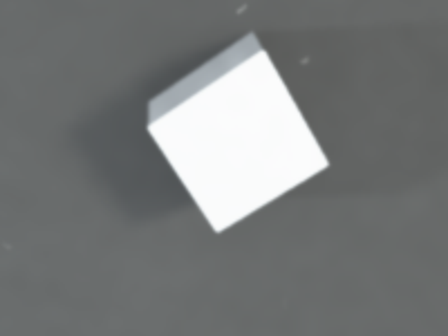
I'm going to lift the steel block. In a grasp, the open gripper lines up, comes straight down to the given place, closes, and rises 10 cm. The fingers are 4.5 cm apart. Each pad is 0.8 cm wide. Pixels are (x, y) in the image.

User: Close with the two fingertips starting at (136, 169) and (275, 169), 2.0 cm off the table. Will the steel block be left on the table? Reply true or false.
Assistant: true
